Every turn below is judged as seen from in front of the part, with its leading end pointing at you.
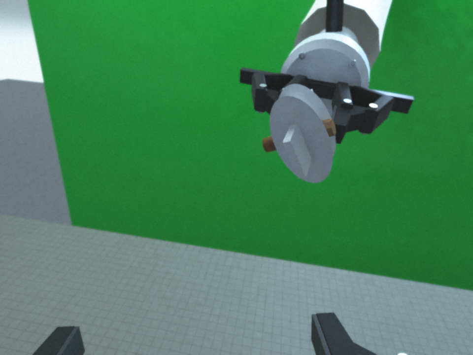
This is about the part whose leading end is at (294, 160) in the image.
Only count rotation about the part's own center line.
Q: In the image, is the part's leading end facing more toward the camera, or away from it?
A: toward
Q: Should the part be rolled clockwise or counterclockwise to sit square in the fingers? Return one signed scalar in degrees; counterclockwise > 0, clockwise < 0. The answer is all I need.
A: -30
